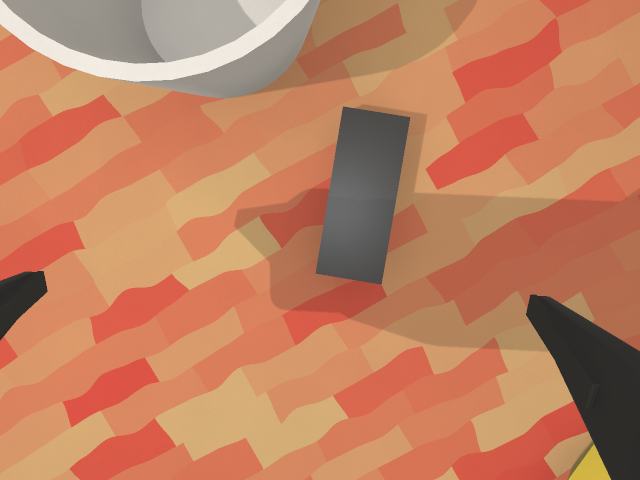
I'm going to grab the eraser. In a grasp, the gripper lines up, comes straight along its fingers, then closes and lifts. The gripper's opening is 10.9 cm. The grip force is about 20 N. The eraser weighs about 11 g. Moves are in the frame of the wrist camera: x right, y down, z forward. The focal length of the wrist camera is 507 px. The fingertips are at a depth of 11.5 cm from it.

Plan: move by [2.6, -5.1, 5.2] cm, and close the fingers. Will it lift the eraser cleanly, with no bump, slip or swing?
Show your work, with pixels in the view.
Open fingertips: [209, 112] and [541, 126]
Their height above the table: 0.7 cm
Way in: clear.
The fingers overlap it by 0.6 cm from their tips.
Width at the pads: 2.2 cm
Once gripped, the pads press on it head-on.
Weight: about 11 g
Center of mass: [361, 196]
The pads can hold that.
Answer: Yes.

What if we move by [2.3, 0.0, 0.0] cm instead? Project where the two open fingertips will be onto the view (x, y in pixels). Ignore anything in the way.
[147, 281] and [630, 304]

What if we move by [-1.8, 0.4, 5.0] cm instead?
[73, 281] and [407, 297]

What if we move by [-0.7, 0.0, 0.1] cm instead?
[18, 280] and [496, 303]

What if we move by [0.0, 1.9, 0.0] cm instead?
[45, 363] and [528, 388]
